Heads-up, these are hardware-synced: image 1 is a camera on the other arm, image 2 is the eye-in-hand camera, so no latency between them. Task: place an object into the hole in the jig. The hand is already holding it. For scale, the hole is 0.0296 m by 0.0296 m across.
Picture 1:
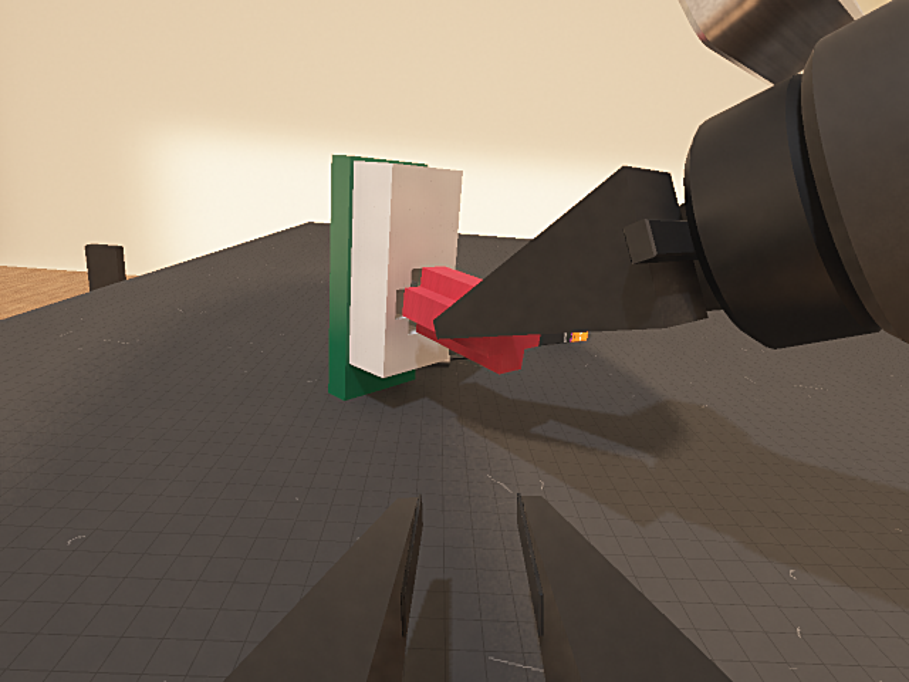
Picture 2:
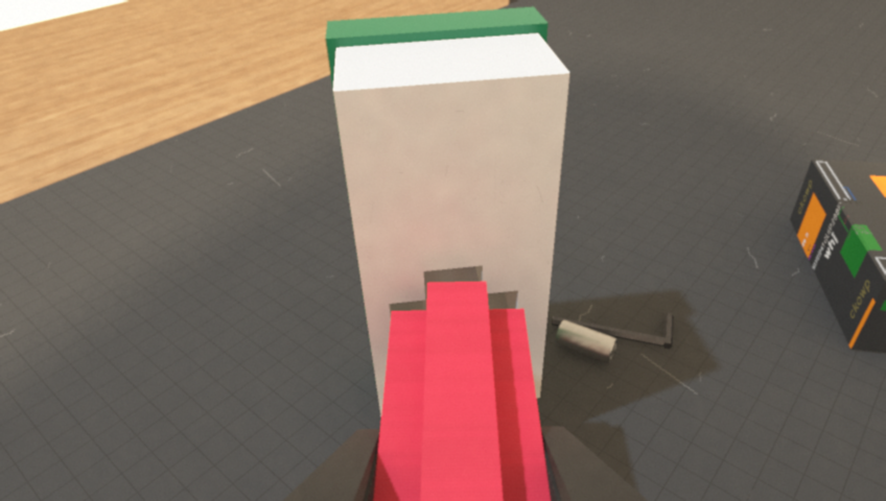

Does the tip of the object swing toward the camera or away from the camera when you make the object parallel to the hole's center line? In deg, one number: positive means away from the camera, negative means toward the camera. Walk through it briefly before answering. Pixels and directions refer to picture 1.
If it were straight, the object would be seen about 48° from end-on
It's seen about 43° from end-on
Its rear end leans 48 - 43 = 5° toward the camera, so its tip points away from the camera
Answer: -5
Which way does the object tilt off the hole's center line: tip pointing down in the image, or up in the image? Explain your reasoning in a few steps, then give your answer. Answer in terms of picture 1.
Tip at (430, 299)
50 mm back along its center line: (513, 334)
If it were straight, that would be at (524, 324)
The difference has a component of 12.5 px down in the image
At about 2.65 px/mm, that's 12.5 / 2.65 = 4.7 mm
Its rear end leans asin(4.7 / 50) = 5° that way, so its tip points up in the image
Answer: Up
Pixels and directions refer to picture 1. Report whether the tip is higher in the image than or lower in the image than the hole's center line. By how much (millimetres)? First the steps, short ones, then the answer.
Tip at (430, 299), hole at (420, 301)
Gap along the axis ≈ 5.9 mm
Pushed straight in, it lands at (420, 296)
Its miss has a component of 4.5 px up in the image
Scale that way ≈ 2.25 px/mm
Offset = 4.5 / 2.25 = 2.0 mm
Answer: Higher, 2.0 mm
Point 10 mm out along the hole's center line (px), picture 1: (436, 305)
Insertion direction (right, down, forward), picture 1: [-0.75, -0.24, 0.61]
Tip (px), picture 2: (457, 329)
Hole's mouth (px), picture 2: (454, 318)
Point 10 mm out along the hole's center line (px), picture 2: (460, 348)
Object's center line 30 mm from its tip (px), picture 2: (460, 448)
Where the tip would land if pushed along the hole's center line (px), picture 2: (454, 311)
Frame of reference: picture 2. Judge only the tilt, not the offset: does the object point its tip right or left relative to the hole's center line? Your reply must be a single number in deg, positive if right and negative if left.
+7
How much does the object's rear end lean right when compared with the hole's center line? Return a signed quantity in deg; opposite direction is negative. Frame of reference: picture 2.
-7
